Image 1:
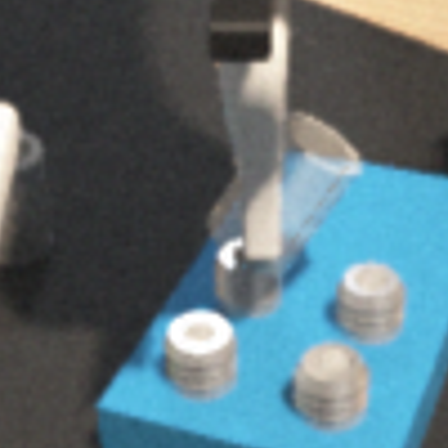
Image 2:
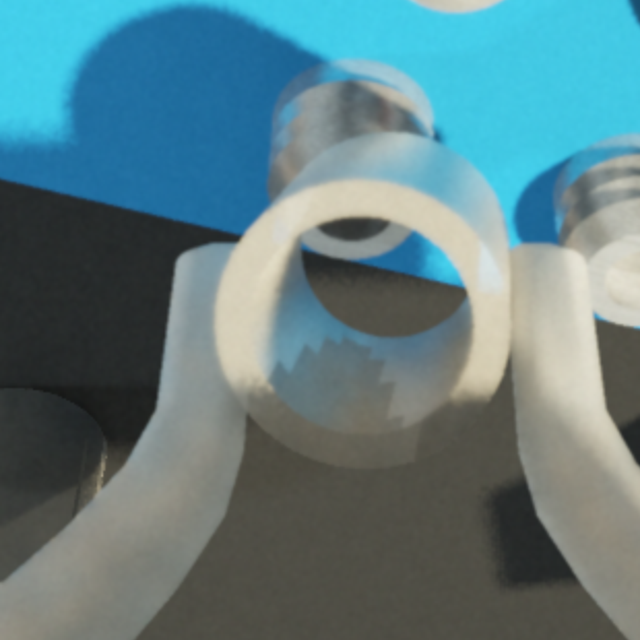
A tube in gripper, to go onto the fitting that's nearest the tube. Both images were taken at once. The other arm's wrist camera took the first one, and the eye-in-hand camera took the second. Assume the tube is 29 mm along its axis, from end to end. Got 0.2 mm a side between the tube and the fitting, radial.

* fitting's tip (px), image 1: (248, 254)
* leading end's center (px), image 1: (247, 243)
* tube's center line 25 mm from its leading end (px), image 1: (308, 158)
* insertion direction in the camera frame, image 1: [-0.01, 0.87, 0.49]
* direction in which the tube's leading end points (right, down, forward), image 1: [-0.54, 0.77, 0.35]
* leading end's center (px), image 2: (390, 250)
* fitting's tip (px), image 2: (351, 210)
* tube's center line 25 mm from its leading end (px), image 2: (367, 312)
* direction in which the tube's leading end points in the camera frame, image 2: [0.07, -0.16, 0.98]
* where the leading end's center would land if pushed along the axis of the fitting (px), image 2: (390, 208)
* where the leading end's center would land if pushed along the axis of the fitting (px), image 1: (248, 263)
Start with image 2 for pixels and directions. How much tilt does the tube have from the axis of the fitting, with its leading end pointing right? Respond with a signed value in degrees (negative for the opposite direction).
5
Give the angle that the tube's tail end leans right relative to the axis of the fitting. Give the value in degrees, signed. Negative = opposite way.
-5
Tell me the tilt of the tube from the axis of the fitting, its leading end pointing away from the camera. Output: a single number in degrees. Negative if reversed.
32
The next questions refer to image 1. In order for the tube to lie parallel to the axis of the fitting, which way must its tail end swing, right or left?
left
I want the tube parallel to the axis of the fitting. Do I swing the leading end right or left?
right
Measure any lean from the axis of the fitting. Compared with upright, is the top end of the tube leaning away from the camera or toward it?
away
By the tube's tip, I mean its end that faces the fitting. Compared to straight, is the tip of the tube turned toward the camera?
Yes
